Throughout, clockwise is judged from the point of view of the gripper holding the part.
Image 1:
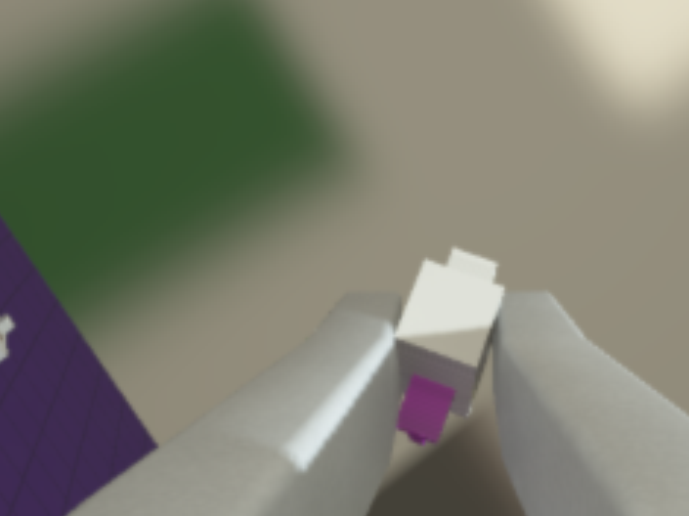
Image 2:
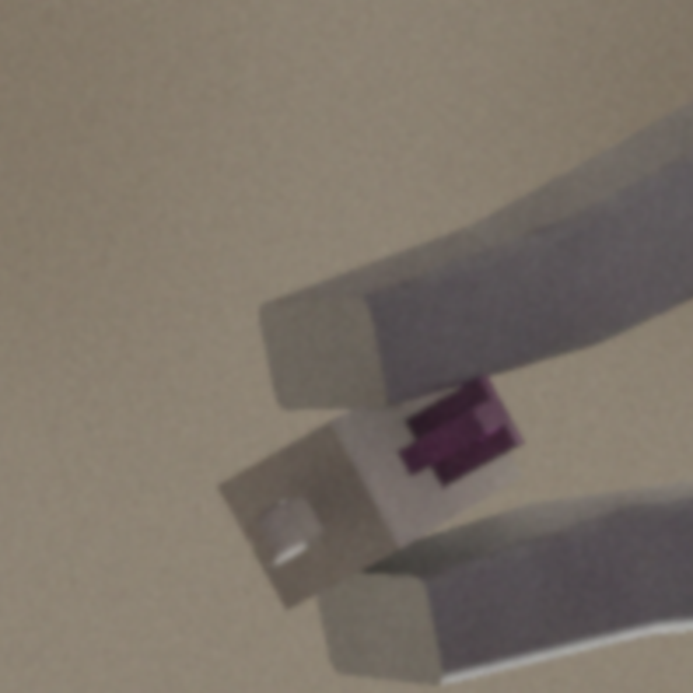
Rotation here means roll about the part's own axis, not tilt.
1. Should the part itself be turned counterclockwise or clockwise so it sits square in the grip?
Counterclockwise
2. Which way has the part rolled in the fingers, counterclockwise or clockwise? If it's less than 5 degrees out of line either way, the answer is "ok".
Clockwise
